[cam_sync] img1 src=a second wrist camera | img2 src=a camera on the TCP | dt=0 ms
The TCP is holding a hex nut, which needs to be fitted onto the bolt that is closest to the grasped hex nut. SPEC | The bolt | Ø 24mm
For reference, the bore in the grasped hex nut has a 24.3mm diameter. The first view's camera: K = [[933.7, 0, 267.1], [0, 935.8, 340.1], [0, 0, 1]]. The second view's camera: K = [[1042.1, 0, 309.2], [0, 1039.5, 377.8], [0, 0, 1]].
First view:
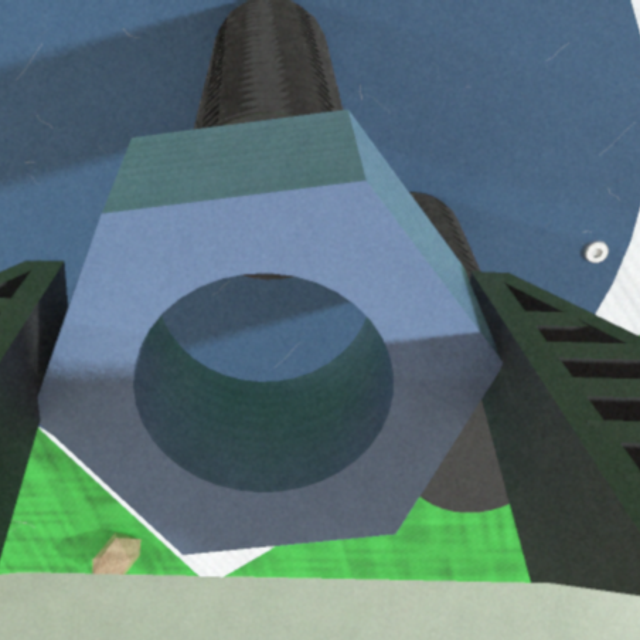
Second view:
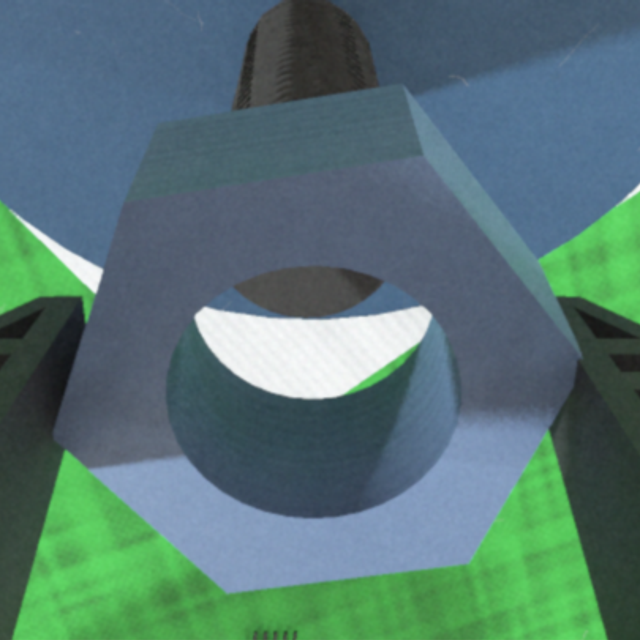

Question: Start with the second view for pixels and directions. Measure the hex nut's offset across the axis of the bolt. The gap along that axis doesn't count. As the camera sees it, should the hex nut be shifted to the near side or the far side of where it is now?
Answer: the far side
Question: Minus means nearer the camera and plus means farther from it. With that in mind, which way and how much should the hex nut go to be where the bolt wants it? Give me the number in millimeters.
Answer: +2.2 mm
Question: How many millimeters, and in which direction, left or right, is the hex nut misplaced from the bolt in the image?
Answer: 0.7 mm, right
